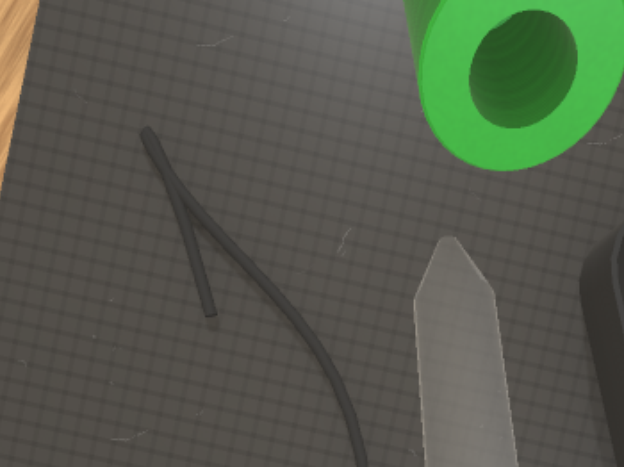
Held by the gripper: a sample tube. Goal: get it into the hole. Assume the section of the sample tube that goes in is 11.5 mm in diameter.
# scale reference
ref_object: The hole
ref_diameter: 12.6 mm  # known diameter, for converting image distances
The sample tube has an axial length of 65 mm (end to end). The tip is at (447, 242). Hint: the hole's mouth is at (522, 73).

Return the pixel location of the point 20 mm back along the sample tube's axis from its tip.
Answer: (460, 360)
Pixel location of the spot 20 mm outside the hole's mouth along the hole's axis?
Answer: (562, 171)
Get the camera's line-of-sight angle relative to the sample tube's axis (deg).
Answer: 50.1°
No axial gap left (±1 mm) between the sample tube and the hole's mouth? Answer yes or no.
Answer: yes
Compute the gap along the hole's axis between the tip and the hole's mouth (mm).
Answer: 0.4 mm
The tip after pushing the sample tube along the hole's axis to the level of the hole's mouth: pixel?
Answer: (447, 240)
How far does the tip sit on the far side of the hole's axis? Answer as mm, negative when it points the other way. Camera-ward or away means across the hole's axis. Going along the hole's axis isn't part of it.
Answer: +18.9
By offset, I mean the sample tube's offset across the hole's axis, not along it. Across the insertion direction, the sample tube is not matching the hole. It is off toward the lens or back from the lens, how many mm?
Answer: Back from the lens, 18.9 mm.
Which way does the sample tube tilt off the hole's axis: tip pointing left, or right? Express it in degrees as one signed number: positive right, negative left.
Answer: +4.9
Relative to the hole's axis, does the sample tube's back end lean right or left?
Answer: left
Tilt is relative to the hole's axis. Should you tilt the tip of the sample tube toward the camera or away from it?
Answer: away
